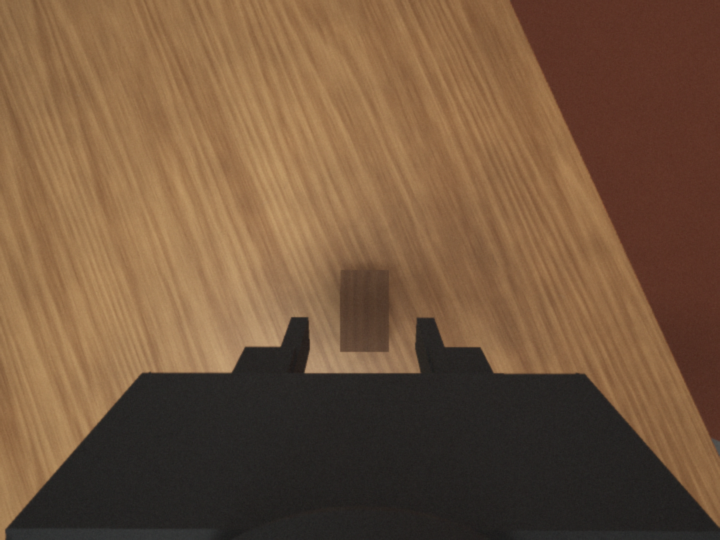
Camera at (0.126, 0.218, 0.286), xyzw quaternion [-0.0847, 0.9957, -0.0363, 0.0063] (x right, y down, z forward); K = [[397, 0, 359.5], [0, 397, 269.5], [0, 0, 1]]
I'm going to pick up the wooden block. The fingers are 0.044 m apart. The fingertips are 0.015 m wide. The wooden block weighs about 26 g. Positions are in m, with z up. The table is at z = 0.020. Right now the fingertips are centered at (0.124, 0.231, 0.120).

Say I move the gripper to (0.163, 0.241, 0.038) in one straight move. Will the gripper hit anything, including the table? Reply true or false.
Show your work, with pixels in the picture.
Path of the gripper's tip: (362, 331) to (297, 327)
Height above the table: 0.100 m to 0.018 m
After 0.075 m, a finger hits the wooden block at (353, 337).
Answer: true
